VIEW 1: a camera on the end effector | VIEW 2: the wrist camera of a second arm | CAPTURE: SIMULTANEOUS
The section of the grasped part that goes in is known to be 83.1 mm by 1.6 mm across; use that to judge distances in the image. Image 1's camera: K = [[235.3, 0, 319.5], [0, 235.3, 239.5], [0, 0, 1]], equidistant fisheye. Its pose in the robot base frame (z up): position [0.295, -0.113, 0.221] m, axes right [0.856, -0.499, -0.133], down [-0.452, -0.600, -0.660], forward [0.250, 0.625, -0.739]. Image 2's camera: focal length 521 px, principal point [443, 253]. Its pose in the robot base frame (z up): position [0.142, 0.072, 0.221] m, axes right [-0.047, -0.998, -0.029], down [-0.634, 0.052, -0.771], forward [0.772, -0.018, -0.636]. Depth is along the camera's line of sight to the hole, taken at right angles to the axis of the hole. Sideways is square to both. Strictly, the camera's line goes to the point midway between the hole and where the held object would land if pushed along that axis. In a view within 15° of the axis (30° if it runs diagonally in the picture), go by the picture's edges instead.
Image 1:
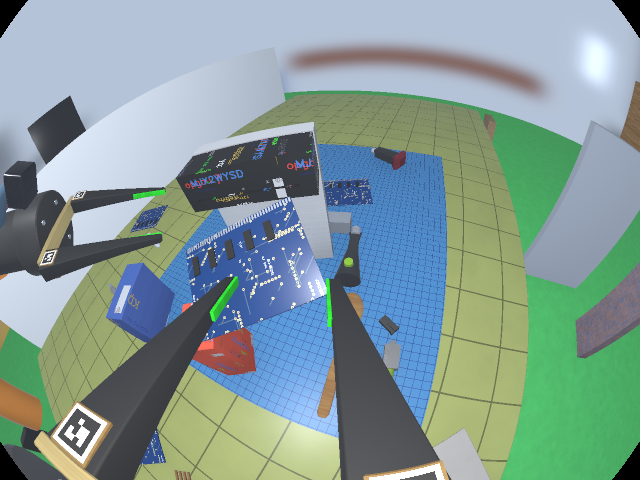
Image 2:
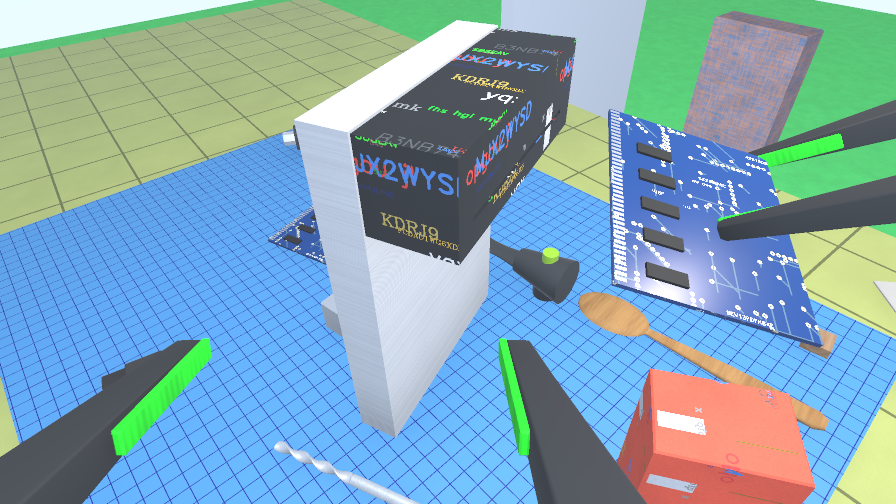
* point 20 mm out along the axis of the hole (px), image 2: [578, 169]
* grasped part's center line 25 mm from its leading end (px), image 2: [680, 205]
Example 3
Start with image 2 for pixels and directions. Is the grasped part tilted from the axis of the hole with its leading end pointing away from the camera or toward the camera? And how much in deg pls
25 deg toward
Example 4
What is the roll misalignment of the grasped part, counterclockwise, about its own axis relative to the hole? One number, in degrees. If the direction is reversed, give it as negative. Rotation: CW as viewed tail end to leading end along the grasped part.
+8
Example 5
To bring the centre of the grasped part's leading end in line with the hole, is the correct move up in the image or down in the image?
up
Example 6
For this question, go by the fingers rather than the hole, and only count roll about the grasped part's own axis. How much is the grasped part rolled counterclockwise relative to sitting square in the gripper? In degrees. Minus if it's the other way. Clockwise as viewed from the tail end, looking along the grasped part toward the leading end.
+13
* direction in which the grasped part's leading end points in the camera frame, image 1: [-0.36, -0.83, 0.42]
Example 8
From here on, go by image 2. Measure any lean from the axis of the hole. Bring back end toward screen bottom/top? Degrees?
Toward screen top, 5°
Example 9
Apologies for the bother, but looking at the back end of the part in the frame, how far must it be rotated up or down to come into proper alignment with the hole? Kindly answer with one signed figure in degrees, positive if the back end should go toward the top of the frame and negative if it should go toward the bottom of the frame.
+5°
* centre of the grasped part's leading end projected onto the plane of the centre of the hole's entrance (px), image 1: [244, 195]
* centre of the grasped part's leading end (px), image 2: [610, 184]
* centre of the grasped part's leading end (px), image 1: [233, 224]
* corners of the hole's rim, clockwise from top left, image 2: [559, 110], [558, 114], [475, 219], [475, 214]
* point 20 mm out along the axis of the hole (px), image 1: [238, 210]
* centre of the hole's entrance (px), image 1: [245, 192]
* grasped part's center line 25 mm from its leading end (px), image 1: [240, 258]
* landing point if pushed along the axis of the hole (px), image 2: [521, 164]
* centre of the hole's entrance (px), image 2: [523, 156]
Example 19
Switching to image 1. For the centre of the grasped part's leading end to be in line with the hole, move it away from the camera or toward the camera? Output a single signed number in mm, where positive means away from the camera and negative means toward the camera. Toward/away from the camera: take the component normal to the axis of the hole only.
-2.6
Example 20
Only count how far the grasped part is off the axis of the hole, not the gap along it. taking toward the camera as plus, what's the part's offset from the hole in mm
-2.6 mm
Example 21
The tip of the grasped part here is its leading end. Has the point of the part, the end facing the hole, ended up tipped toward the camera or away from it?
Toward the camera
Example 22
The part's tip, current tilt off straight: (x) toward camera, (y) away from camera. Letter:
x
